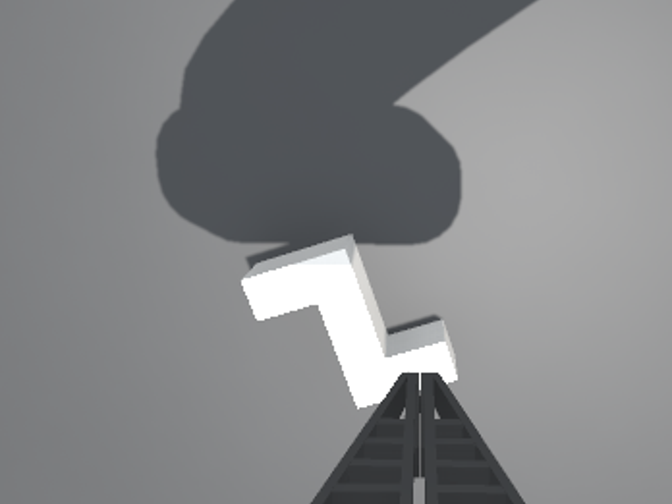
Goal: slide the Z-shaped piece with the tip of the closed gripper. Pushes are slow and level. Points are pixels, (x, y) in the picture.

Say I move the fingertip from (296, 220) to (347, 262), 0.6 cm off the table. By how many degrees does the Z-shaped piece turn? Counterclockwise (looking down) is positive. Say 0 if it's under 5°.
-15
